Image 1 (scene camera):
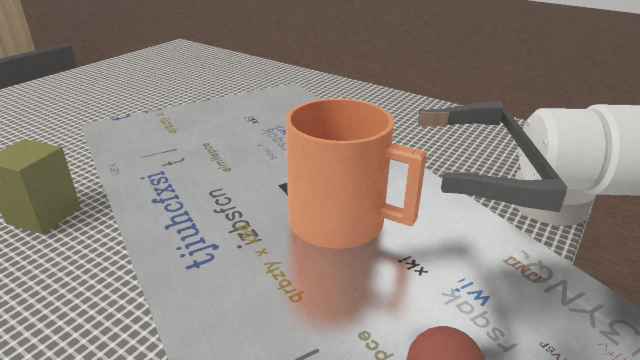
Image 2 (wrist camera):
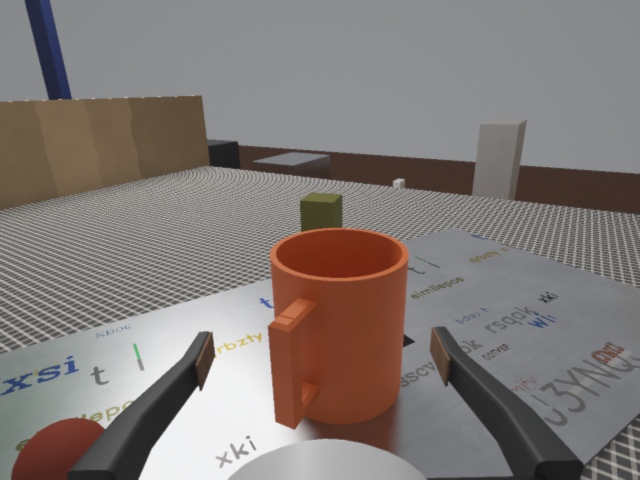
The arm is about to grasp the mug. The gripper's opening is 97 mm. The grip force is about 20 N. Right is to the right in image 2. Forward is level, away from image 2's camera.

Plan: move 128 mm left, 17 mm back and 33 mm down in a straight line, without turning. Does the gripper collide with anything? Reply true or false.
false
